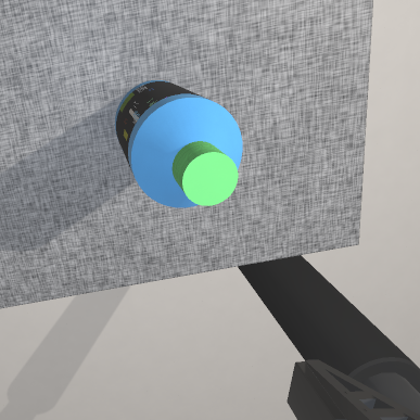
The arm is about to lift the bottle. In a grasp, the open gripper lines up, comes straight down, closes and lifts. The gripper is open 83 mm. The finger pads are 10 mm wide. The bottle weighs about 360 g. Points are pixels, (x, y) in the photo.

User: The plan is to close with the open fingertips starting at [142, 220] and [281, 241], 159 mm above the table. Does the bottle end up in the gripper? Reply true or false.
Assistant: false
